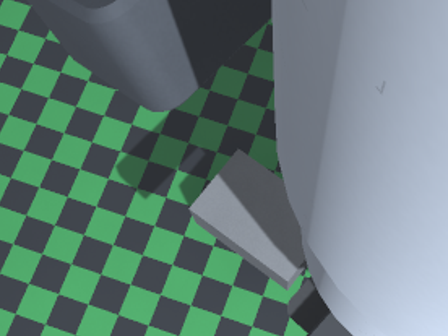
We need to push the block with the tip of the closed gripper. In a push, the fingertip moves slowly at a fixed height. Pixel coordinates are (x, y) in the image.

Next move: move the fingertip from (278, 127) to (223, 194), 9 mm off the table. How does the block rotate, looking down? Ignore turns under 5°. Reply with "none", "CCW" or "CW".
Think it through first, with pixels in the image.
In the image, it goes mostly down.
The center of mass is at (263, 220).
The push's line passes left of the center of mass.
Pushing down, left of the center of mass, turns it counterclockwise.
Answer: CCW
